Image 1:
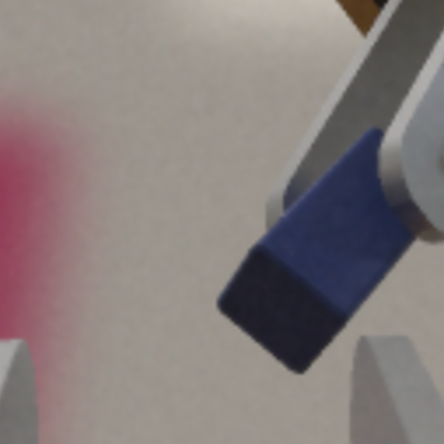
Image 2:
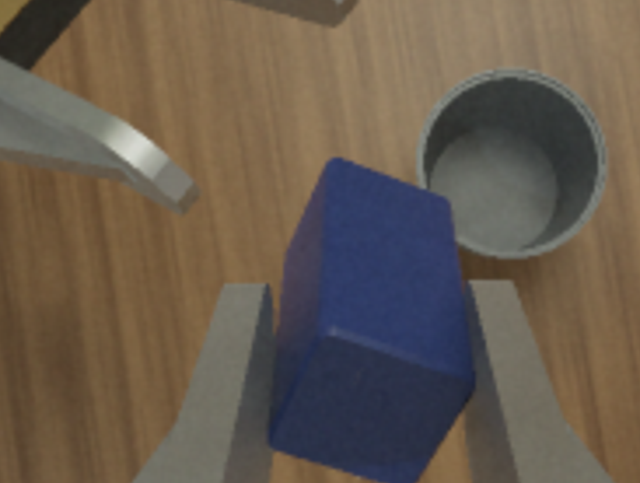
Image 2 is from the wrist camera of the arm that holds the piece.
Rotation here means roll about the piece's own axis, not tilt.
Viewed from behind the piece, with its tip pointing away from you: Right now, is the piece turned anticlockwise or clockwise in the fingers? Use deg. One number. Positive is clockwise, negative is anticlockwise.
24
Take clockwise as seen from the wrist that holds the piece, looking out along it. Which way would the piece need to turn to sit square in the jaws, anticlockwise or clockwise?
Anticlockwise
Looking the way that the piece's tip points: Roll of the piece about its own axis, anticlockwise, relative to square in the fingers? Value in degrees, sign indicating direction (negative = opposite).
-24
